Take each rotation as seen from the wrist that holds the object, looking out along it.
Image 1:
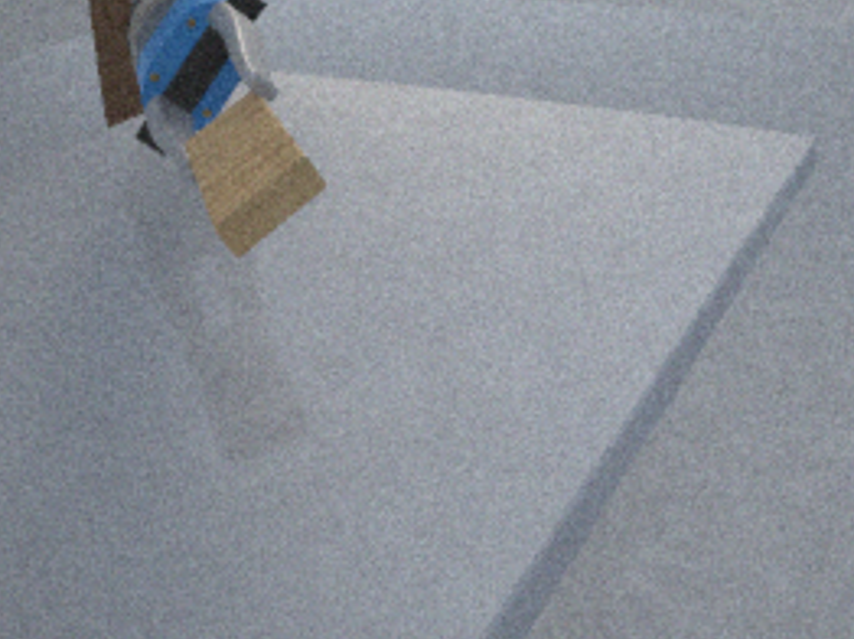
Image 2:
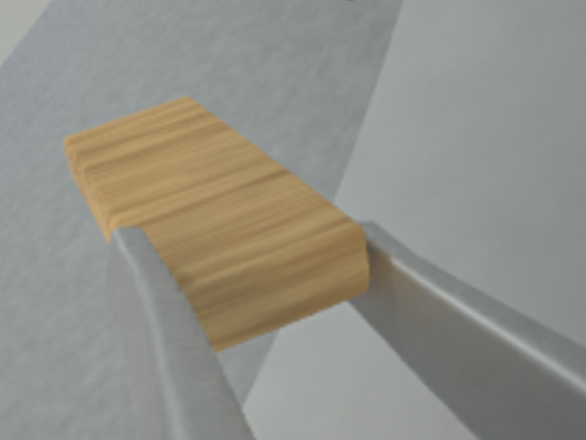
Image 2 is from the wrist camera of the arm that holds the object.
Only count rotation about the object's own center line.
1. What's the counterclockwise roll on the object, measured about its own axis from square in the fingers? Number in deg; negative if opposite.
+19.5
